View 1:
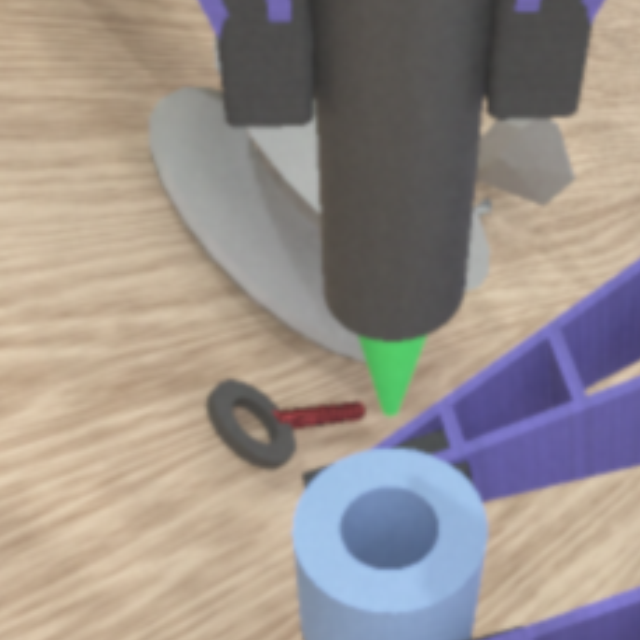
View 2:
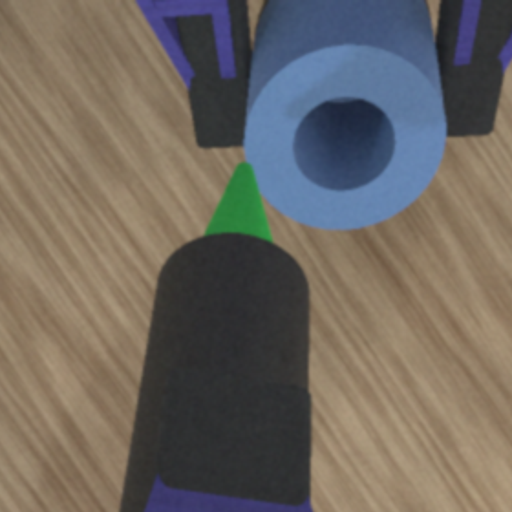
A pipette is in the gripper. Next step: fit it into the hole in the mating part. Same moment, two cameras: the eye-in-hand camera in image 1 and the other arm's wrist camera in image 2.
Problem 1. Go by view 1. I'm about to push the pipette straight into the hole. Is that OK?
No. Shift the pipette 12.7 mm toward the camera. Then push it straight in.
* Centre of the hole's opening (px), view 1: [389, 527]
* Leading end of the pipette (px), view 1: [390, 409]
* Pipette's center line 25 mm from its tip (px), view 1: [394, 275]
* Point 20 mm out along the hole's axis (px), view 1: [392, 437]
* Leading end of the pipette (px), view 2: [244, 170]
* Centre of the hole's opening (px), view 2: [343, 146]
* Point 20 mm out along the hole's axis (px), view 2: [345, 244]
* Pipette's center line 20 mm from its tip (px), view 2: [234, 277]
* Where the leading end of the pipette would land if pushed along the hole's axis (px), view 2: [248, 128]
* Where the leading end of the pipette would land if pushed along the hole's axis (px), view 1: [389, 450]
